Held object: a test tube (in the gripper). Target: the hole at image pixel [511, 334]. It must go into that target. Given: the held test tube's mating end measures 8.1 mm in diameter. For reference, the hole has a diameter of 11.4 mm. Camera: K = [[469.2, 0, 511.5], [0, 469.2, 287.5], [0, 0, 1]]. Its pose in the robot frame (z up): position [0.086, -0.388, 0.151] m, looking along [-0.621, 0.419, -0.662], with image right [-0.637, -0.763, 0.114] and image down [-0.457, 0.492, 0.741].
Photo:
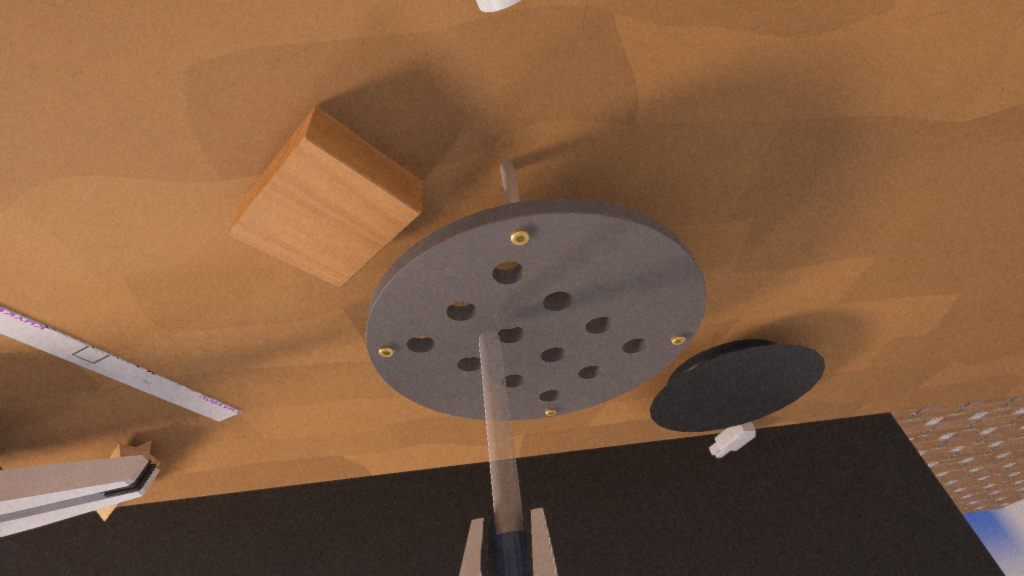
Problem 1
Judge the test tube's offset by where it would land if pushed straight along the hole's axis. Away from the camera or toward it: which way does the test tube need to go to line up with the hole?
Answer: away

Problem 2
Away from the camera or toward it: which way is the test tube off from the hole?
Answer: toward

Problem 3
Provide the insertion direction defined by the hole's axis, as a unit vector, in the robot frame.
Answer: [0.00, 0.00, -1.00]

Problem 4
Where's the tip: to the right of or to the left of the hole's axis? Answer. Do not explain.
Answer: left

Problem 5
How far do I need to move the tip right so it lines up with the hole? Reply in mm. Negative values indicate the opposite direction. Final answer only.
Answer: +8.7

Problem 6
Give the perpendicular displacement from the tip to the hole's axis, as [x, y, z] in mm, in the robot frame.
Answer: [-13.0, -1.1, 0.0]

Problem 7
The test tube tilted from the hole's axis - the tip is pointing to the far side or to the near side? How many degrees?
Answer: far side, 1°
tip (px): (488, 332)
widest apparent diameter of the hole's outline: 28 px
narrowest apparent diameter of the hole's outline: 16 px
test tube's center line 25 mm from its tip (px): (494, 389)
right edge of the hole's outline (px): (524, 333)
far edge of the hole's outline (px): (511, 342)
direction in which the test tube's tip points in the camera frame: [-0.12, -0.73, 0.67]
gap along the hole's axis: 4.5 mm
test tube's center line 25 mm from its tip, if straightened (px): (494, 389)
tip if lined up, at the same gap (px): (512, 344)
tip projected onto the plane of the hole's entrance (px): (487, 322)
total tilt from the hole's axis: 1°
